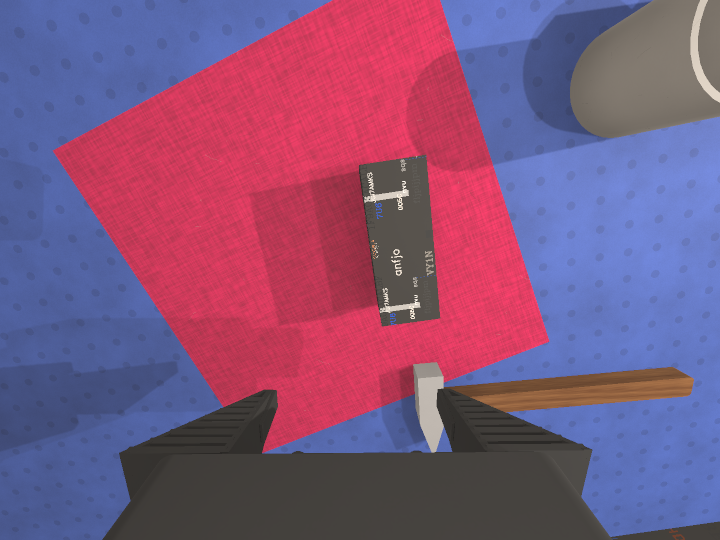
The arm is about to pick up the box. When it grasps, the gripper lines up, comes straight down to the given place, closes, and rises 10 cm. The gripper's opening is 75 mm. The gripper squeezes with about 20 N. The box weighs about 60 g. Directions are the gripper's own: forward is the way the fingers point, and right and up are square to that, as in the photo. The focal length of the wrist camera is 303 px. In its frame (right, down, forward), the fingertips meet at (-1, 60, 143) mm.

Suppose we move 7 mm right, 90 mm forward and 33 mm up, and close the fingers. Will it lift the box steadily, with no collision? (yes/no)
no
